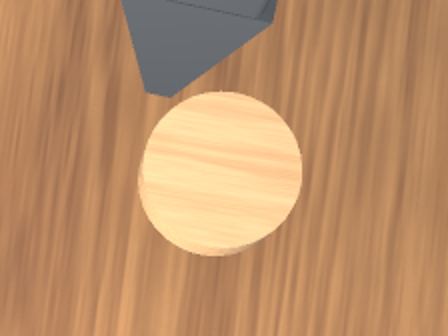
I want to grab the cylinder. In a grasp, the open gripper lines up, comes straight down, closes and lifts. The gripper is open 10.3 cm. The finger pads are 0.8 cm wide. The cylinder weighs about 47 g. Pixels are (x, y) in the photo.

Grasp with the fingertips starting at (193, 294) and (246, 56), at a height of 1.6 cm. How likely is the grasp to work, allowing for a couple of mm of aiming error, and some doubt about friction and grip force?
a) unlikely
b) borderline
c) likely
c
